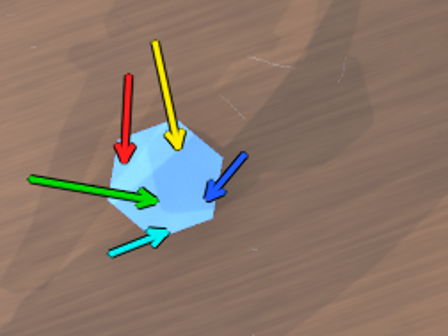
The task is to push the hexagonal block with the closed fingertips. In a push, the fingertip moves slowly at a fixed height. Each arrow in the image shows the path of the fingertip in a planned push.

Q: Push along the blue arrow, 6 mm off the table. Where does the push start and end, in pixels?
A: From [243, 155] to [208, 198]

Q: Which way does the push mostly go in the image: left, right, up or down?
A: down

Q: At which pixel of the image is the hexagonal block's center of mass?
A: [164, 179]

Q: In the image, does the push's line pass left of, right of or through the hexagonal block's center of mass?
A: Right of it

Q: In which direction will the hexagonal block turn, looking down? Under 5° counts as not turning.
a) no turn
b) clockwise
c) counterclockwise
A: b
